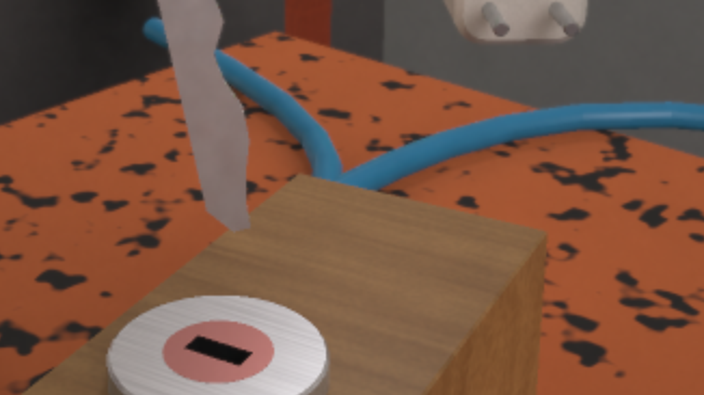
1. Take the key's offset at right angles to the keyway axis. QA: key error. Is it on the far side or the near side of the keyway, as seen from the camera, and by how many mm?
Far side, 2 mm

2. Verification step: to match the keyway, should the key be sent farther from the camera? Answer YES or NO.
NO

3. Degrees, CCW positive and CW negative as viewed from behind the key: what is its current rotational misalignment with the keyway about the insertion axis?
34°

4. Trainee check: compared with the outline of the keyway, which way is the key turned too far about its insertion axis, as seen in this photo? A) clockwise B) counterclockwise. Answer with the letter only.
B

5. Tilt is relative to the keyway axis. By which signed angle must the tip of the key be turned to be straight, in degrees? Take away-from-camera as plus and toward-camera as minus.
+7°

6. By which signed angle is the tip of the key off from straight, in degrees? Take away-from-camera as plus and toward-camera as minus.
-7°

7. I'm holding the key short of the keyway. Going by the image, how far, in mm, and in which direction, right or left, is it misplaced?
3 mm, right

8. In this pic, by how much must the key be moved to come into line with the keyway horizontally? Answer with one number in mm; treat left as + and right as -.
+3 mm

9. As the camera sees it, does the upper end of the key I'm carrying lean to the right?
No
